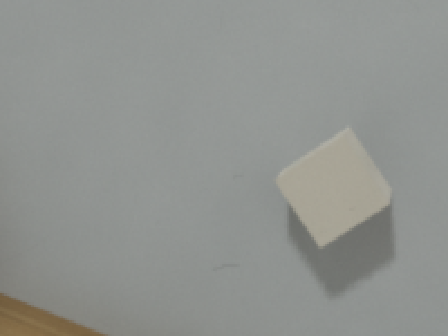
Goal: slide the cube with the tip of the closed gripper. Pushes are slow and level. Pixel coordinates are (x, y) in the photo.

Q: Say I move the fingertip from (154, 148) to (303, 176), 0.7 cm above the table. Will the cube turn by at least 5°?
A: No
